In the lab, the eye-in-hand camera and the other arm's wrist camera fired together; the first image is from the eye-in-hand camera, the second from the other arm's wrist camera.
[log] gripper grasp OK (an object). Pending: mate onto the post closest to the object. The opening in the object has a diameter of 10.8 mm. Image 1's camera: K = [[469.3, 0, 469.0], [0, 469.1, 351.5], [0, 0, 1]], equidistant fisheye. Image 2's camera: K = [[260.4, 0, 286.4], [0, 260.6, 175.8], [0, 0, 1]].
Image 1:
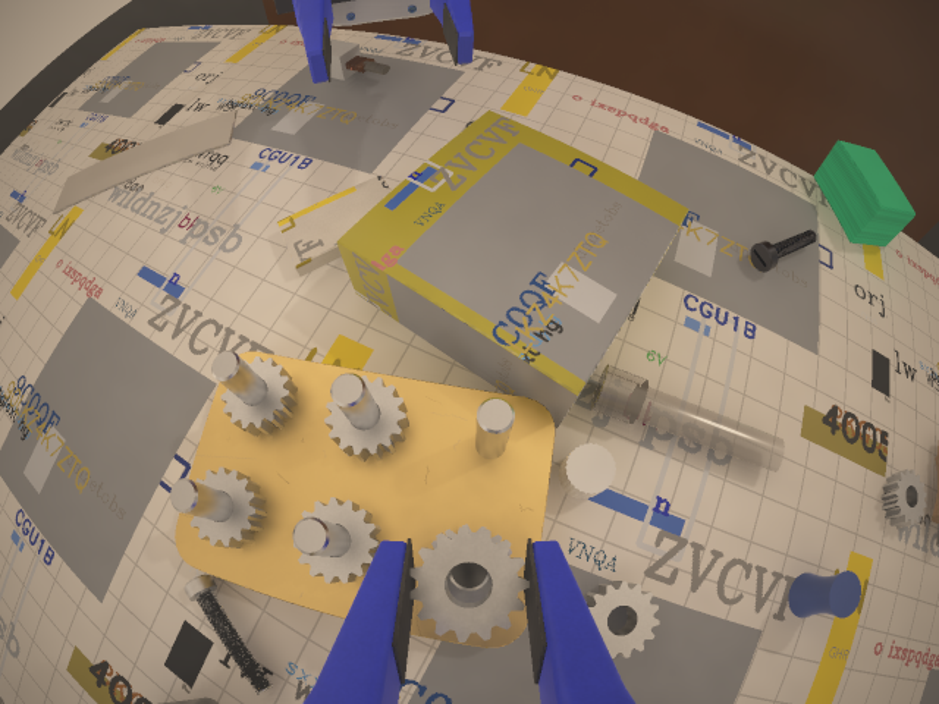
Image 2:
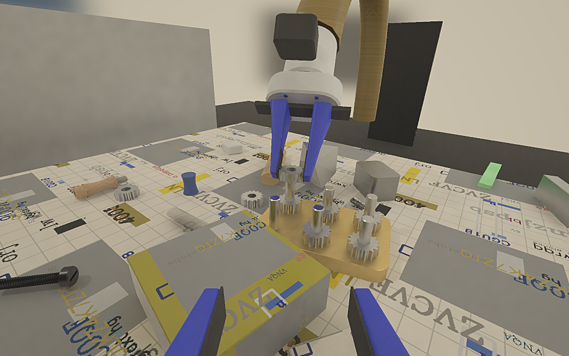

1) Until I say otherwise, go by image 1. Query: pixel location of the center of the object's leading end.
(469, 582)

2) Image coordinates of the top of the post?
(469, 570)

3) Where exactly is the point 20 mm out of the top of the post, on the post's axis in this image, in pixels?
(469, 573)

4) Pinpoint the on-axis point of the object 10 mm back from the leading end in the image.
(468, 585)

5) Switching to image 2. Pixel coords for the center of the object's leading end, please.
(291, 178)

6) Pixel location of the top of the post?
(290, 180)

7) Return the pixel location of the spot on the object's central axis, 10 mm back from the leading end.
(291, 169)

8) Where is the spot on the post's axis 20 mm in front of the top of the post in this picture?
(291, 162)

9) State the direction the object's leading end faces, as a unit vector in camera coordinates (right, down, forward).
[-0.05, 0.91, 0.40]

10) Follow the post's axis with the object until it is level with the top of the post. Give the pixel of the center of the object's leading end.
(291, 178)

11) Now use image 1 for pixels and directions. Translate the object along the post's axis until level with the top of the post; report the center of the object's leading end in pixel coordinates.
(469, 581)

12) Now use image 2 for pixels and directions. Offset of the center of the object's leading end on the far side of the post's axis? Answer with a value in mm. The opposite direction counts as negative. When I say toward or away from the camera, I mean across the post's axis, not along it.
2.8

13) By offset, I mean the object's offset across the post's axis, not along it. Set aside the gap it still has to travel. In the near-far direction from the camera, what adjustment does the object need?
Move it nearer the camera.
